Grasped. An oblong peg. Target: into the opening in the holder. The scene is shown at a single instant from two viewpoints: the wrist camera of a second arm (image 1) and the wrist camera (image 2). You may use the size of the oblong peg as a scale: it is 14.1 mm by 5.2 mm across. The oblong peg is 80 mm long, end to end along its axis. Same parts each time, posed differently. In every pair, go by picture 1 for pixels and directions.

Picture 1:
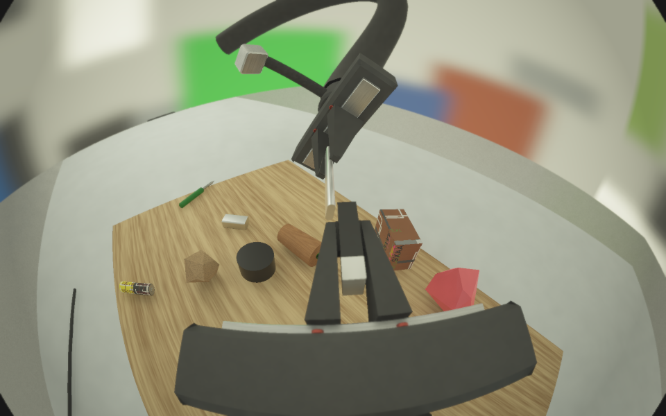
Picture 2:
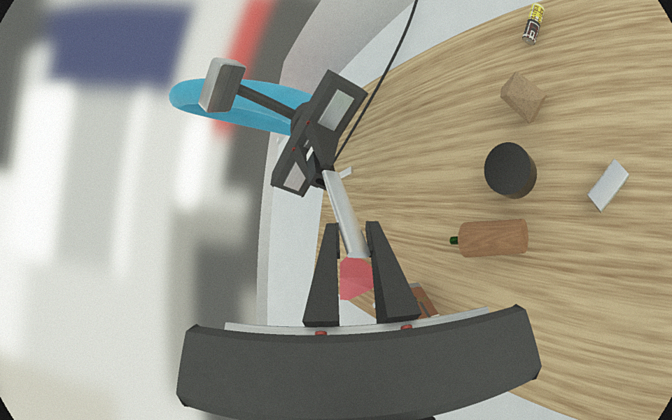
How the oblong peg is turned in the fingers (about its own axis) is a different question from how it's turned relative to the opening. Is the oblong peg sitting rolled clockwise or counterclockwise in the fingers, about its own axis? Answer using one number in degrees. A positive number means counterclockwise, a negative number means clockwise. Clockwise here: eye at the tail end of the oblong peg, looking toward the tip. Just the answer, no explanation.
-22
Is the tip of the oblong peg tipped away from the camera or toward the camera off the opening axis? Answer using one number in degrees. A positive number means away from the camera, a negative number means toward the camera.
-5
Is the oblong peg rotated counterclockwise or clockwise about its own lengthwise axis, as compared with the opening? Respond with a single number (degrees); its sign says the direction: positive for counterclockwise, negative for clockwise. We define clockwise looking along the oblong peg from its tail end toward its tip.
+12
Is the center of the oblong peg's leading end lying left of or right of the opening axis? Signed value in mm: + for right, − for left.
-10.4
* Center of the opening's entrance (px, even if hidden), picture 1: [346, 212]
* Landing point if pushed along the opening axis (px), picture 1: [330, 213]

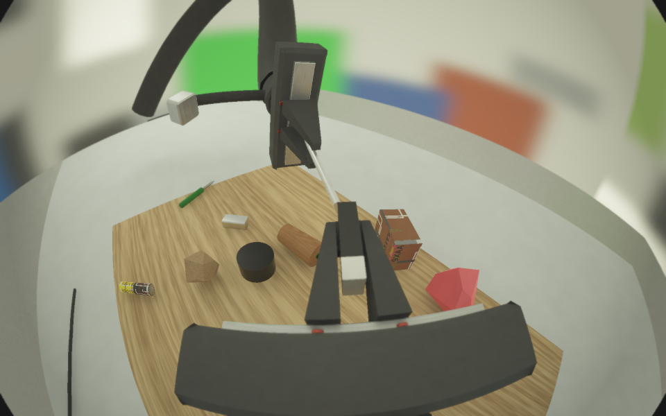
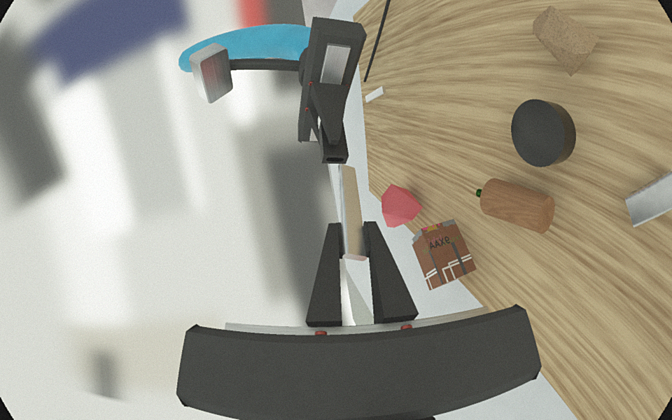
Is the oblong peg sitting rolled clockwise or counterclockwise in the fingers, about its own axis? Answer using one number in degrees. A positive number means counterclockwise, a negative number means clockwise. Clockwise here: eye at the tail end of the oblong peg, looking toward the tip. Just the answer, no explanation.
-22
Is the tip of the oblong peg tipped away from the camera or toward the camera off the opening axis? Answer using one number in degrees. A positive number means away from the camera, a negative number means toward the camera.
+9
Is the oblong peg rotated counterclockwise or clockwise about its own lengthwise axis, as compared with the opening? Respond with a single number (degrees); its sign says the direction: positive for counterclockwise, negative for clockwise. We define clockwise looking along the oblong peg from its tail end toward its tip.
-10
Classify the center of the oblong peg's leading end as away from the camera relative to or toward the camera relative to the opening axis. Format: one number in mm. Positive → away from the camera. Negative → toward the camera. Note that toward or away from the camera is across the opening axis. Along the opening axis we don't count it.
+6.8
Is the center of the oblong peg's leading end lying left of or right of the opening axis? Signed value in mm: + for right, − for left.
-5.2
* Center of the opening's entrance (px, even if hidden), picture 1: [346, 212]
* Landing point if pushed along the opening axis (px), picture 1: [339, 220]

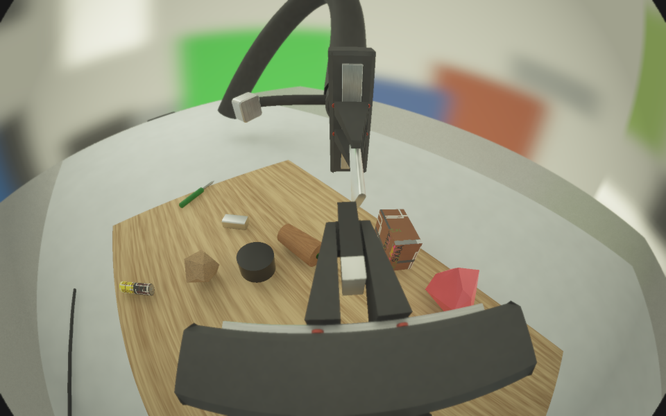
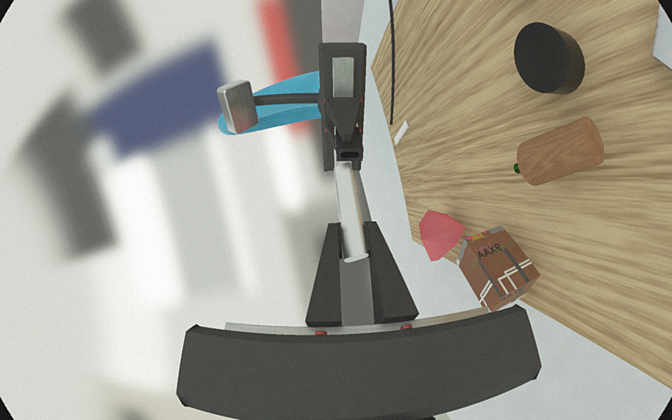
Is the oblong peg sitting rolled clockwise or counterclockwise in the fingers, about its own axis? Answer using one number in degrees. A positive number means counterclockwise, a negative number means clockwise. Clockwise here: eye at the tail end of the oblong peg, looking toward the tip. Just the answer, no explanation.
+23
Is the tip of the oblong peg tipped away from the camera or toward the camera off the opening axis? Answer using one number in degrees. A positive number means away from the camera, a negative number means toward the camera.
-3
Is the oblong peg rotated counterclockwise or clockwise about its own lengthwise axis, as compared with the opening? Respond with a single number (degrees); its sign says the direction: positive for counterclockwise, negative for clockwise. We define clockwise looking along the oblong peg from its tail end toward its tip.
+24
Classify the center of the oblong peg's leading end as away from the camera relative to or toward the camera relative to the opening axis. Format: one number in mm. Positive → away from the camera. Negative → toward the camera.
-5.0
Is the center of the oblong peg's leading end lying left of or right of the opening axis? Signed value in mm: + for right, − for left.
+8.7
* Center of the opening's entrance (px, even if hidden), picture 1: [346, 212]
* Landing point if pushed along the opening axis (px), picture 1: [359, 205]

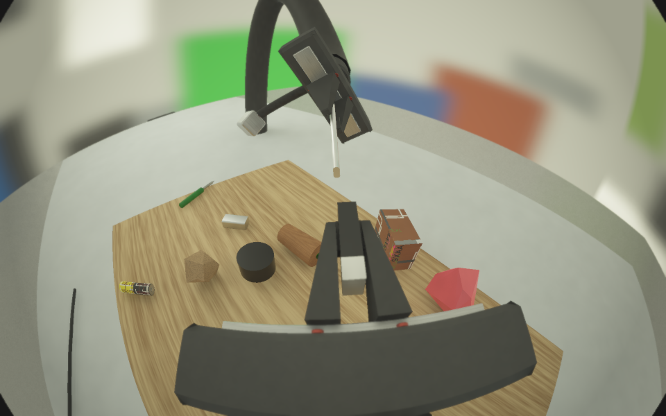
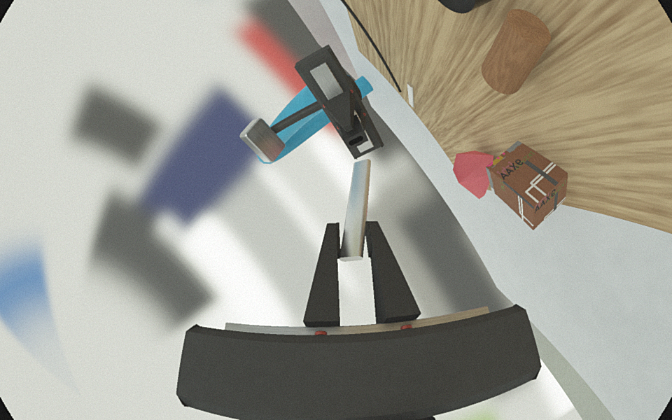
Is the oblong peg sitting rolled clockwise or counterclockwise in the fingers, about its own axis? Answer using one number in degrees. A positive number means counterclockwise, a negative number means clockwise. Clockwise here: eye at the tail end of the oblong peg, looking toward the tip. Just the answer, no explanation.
+26
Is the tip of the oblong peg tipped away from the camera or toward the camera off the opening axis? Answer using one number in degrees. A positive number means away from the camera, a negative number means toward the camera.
+15
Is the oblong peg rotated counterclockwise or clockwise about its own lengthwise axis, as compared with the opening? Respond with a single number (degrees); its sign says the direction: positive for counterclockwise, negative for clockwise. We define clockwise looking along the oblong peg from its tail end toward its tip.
-2
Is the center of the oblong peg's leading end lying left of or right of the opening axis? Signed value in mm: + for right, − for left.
-4.5
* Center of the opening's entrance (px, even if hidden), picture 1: [346, 212]
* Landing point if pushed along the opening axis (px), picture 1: [339, 213]

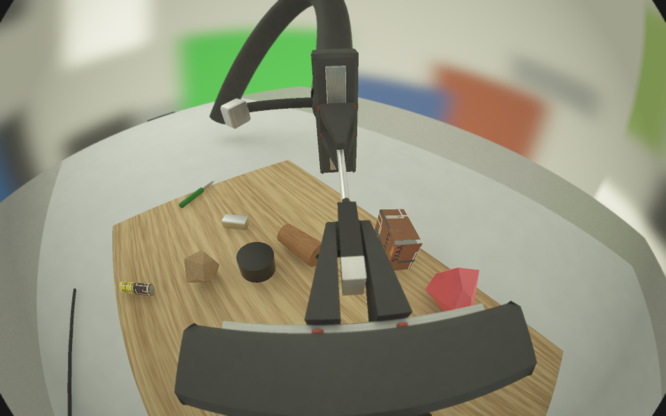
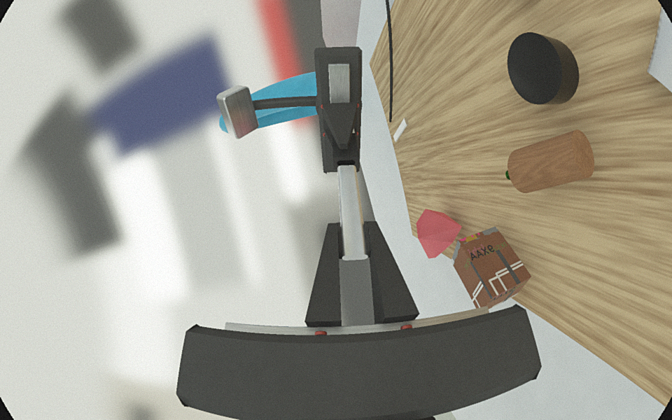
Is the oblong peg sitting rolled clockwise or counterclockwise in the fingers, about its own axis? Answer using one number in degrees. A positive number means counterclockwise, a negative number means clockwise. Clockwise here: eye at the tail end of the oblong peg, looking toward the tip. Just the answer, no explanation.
0
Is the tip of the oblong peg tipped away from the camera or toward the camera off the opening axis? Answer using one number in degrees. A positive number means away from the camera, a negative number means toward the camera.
0
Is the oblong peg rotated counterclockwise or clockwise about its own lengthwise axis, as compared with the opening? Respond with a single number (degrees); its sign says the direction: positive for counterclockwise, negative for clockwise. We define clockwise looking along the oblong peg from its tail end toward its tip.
0
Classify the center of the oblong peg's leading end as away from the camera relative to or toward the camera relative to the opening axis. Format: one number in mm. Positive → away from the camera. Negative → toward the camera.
0.0
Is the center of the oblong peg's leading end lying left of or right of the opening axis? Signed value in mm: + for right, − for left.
0.0
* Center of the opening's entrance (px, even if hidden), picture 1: [346, 212]
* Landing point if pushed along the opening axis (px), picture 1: [346, 212]
